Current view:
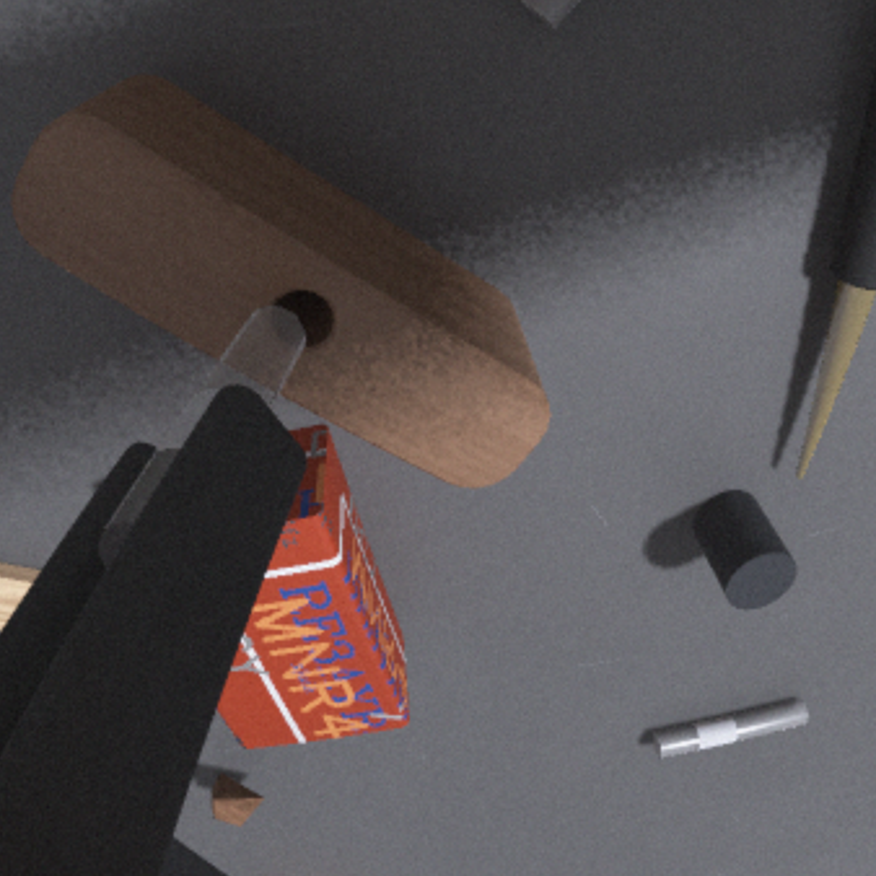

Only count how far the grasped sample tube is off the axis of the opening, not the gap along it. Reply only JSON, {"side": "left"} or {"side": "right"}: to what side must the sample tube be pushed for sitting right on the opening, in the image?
{"side": "right"}
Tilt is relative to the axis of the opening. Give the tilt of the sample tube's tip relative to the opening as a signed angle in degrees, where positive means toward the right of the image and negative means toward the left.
+9°
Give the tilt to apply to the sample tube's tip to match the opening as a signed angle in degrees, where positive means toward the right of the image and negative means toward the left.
-9°
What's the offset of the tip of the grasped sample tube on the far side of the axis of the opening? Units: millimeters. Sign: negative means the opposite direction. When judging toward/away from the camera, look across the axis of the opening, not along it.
-0.3
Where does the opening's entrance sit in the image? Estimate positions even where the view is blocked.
(301, 321)
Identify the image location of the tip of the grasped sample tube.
(276, 332)
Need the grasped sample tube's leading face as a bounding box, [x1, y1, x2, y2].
[250, 306, 303, 357]
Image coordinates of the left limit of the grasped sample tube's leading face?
(250, 324)
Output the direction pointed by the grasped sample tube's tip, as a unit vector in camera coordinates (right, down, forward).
[0.01, -0.38, 0.93]
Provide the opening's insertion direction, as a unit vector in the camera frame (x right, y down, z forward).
[-0.15, -0.40, 0.90]
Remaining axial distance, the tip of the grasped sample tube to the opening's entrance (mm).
6.2 mm
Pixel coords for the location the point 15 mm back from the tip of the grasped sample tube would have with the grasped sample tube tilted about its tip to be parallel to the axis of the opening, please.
(265, 381)
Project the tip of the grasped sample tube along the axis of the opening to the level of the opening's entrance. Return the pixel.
(281, 315)
